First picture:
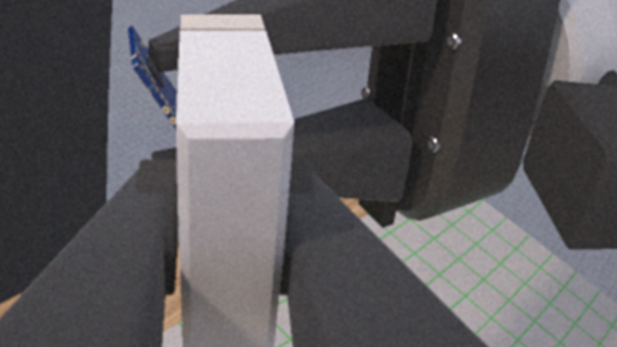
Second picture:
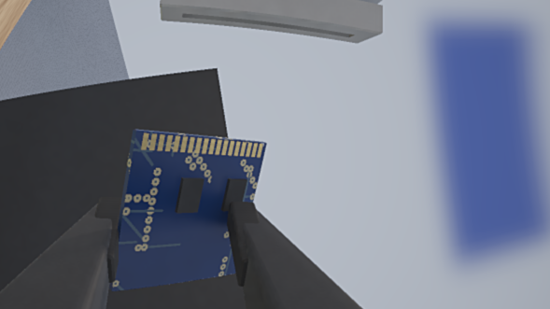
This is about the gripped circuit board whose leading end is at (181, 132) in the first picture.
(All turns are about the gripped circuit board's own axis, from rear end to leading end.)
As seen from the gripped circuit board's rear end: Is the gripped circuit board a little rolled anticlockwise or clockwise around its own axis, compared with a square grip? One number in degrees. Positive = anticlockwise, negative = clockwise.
-31

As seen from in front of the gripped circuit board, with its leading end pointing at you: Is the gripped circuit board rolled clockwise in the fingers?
no

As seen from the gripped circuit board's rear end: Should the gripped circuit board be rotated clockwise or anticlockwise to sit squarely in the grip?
anticlockwise
